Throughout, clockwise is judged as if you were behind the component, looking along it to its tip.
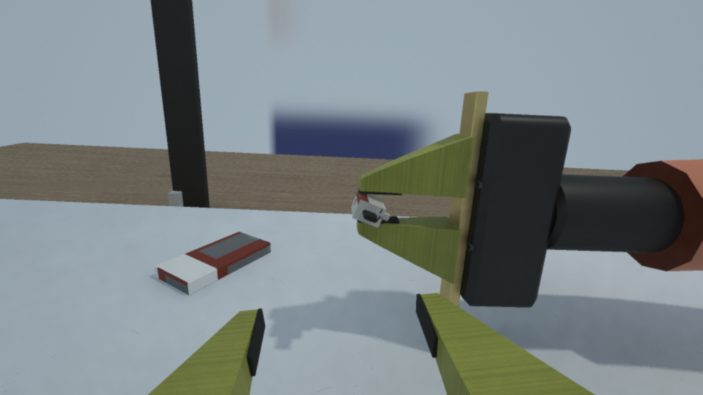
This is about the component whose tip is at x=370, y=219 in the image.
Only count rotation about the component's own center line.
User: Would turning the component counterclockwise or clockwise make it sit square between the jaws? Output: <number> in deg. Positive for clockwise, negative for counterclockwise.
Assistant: 19
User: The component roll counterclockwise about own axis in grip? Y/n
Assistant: yes
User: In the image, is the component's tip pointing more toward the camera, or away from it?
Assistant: toward
